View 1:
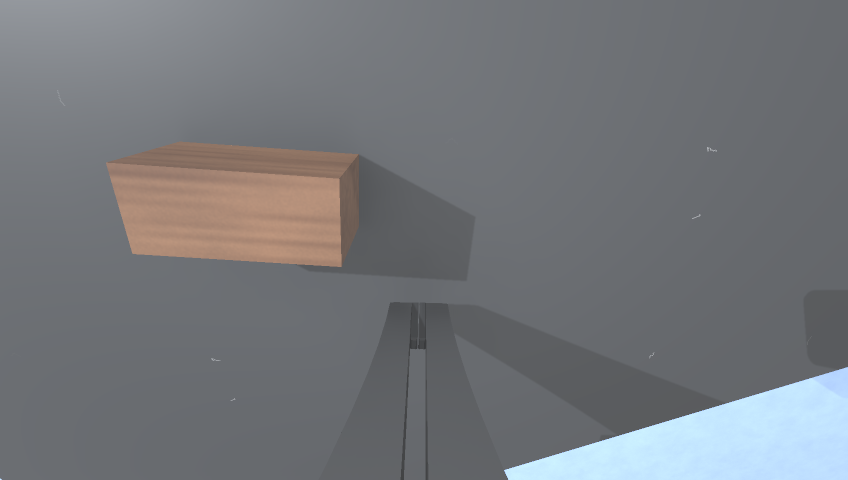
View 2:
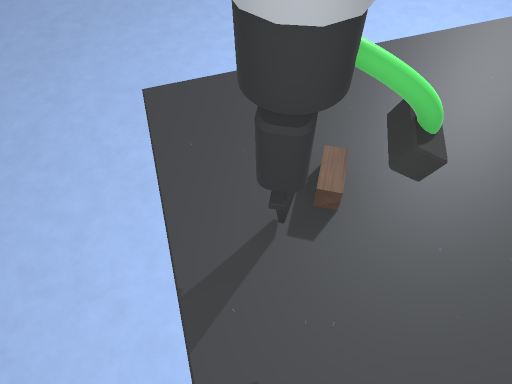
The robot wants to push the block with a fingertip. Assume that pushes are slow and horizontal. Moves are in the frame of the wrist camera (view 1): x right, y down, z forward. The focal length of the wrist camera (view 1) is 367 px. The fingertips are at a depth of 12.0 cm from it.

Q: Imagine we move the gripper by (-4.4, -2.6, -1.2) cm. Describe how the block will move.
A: It slides along with almost no turn.

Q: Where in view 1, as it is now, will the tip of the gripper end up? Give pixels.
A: (269, 226)
